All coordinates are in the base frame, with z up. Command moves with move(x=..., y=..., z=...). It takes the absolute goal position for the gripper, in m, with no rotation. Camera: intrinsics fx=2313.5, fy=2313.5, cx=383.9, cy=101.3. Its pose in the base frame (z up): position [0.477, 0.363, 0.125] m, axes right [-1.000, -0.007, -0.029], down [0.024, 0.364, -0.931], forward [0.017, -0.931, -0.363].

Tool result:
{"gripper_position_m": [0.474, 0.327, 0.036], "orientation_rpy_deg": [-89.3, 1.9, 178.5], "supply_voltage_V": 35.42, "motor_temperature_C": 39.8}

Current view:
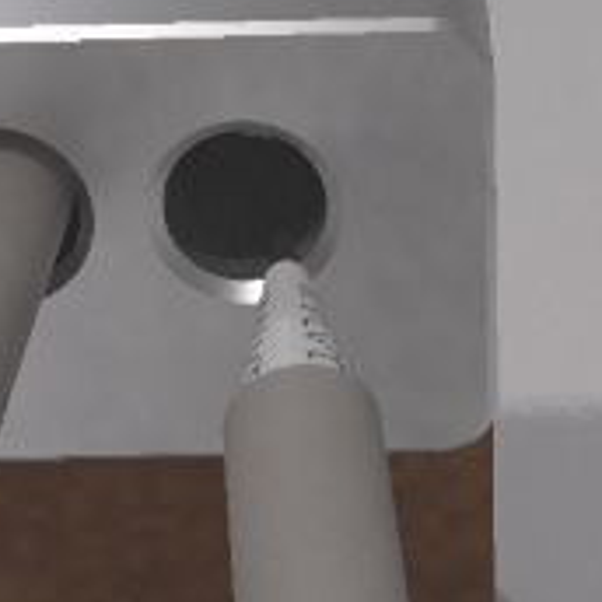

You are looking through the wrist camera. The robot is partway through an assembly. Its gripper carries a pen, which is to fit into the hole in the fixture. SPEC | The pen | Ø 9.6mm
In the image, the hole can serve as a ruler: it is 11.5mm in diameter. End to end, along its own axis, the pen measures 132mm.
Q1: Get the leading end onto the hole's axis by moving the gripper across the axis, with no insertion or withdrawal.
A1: move(x=0.477, y=0.327, z=0.036)
